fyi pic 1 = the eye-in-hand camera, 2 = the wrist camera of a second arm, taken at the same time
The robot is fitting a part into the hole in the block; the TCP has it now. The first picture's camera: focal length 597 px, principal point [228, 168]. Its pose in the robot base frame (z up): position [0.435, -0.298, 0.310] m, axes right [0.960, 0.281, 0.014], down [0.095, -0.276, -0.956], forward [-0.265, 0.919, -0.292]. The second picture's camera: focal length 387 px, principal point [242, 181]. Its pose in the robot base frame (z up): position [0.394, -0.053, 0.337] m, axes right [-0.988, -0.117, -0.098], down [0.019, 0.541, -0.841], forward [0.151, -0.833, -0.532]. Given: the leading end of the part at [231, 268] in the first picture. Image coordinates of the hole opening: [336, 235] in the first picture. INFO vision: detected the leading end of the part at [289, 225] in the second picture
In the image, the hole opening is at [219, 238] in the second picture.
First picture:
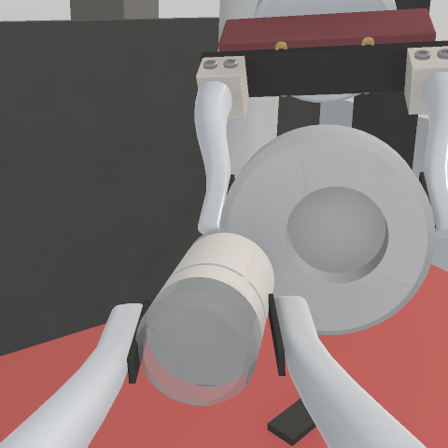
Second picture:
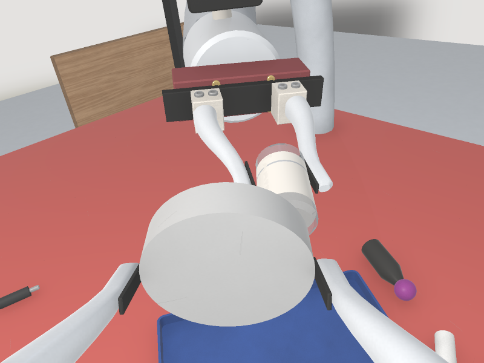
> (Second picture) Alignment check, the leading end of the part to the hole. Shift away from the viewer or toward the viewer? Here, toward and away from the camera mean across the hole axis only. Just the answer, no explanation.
toward
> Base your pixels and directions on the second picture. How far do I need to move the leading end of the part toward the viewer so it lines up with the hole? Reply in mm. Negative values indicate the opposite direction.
+6.2
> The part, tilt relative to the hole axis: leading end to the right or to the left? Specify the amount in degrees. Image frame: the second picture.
0°
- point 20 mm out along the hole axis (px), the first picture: [337, 262]
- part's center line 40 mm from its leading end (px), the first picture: [196, 346]
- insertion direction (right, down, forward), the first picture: [0.16, -0.19, 0.97]
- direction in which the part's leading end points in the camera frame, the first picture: [0.16, -0.19, 0.97]
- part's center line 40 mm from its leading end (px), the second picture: [280, 165]
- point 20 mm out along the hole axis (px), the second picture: [221, 201]
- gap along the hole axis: 11.0 mm
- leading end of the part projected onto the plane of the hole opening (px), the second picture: [292, 247]
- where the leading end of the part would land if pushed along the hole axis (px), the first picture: [237, 253]
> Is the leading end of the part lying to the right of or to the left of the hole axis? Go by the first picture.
left
